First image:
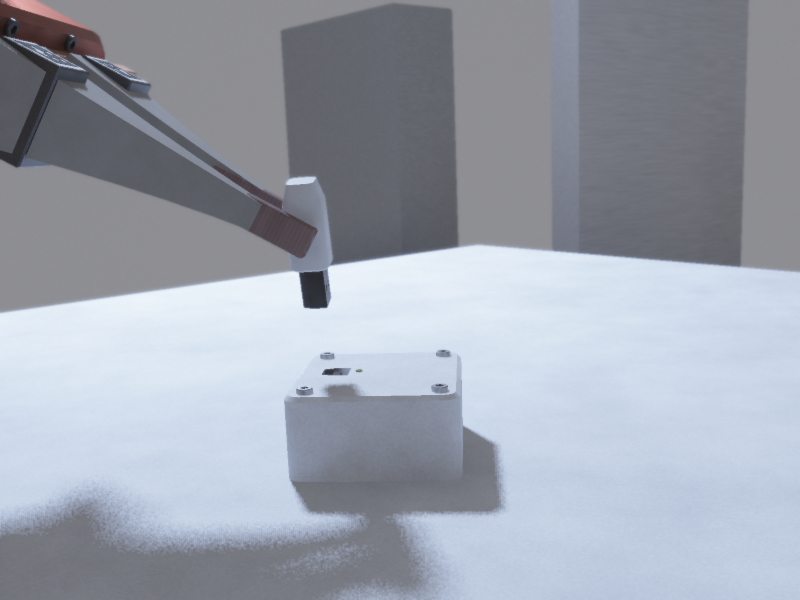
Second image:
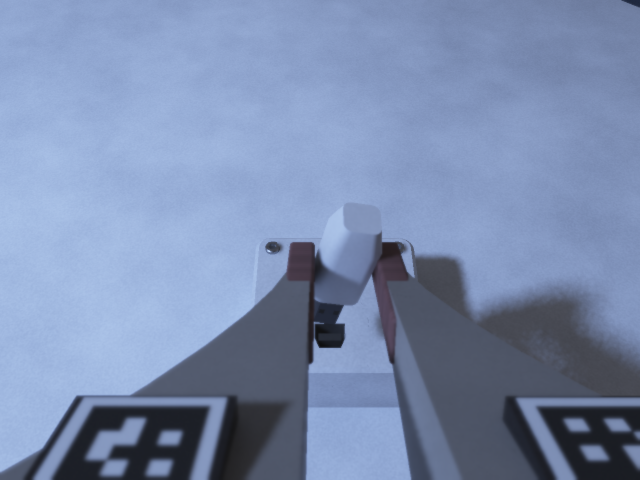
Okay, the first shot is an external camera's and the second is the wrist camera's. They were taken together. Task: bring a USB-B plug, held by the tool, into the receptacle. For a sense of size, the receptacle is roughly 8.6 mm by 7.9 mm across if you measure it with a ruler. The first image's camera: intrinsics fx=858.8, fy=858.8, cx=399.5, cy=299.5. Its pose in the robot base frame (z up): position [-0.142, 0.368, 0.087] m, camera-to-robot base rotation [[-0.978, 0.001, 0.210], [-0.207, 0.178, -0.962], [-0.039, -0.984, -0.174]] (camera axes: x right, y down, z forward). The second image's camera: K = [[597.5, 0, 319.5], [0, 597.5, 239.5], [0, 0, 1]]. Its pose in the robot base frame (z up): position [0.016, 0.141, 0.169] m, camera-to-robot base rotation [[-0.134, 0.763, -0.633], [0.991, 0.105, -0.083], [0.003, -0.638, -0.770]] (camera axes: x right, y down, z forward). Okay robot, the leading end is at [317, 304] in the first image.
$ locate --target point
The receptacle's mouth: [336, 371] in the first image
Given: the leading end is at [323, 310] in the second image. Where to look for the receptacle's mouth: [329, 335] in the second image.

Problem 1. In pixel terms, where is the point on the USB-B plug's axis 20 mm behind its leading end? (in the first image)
[308, 239]
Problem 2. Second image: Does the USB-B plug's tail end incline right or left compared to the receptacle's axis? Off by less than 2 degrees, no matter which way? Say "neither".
Right
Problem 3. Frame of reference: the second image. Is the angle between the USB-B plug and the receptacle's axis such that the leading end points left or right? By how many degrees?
12 degrees left
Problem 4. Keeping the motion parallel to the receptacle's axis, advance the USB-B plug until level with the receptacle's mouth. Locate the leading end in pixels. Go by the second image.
[323, 350]
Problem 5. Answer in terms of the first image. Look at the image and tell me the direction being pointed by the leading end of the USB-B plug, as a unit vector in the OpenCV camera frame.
[0.09, 0.93, 0.37]
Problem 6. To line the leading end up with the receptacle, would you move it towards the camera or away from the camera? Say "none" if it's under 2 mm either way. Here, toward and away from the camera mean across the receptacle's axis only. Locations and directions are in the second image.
Away
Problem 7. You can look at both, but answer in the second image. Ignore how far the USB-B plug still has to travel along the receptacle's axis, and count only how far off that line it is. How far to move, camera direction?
4.9 mm away from the camera.
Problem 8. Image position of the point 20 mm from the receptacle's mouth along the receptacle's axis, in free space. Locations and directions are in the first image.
[332, 304]
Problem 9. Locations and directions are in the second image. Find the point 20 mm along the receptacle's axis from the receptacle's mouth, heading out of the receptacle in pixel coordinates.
[331, 294]
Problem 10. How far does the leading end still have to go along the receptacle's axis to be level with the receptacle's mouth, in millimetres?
20.0 mm
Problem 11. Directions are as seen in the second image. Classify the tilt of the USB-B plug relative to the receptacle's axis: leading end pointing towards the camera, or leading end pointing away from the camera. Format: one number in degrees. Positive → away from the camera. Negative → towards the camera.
2
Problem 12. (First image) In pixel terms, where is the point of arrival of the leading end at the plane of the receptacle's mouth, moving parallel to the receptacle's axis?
[321, 370]
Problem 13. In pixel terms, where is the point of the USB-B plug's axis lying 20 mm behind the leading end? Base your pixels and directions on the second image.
[342, 265]
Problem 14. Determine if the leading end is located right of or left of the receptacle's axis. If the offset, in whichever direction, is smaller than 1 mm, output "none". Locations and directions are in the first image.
Left
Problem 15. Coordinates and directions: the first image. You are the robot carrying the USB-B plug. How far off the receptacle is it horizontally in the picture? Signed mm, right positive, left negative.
-4.4 mm
